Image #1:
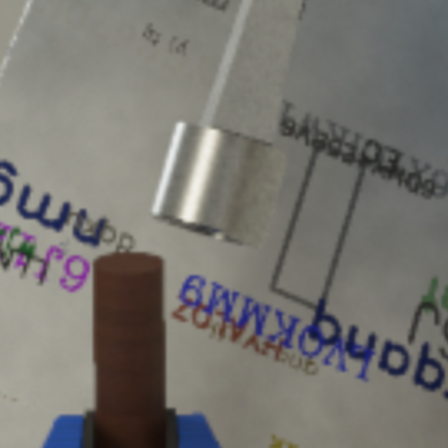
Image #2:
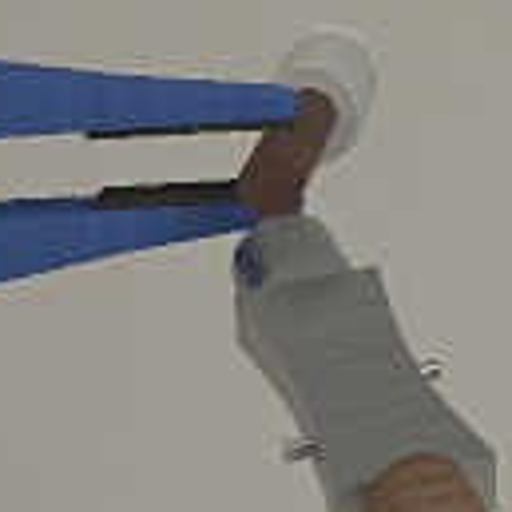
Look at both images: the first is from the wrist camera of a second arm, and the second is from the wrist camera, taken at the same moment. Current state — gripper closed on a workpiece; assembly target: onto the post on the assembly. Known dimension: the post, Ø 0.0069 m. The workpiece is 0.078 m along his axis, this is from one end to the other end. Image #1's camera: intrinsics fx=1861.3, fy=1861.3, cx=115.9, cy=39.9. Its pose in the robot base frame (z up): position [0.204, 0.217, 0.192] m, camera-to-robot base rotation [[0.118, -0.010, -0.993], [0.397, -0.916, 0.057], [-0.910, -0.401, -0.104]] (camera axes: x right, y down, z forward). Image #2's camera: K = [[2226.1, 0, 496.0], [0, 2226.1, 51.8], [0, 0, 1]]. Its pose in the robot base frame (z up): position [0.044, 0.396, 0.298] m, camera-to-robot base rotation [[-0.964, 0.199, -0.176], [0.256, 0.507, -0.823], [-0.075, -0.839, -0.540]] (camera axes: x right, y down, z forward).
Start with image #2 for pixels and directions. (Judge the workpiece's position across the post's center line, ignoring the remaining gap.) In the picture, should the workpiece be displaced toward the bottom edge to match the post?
No

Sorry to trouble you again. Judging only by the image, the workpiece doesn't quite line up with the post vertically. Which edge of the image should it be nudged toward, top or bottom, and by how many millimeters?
Top, 7.3 mm

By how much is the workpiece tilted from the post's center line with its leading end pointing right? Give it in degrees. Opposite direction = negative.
-20

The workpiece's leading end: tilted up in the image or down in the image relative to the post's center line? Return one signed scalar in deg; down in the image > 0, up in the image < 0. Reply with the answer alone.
-16

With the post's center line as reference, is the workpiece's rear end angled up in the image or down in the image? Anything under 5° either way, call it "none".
down
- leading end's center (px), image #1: (205, 232)
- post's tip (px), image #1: (128, 262)
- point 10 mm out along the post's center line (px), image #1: (127, 160)
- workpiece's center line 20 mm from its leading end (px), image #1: (262, 33)
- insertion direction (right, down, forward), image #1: [0.01, 0.98, 0.20]
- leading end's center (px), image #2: (284, 260)
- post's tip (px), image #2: (270, 185)
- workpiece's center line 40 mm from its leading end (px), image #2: (402, 477)
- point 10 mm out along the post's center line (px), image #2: (259, 205)
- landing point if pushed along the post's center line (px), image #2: (286, 255)
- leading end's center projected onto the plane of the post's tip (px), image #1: (205, 257)

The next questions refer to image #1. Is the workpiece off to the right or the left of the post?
It's off to the right.

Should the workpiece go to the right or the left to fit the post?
It should go to the left.
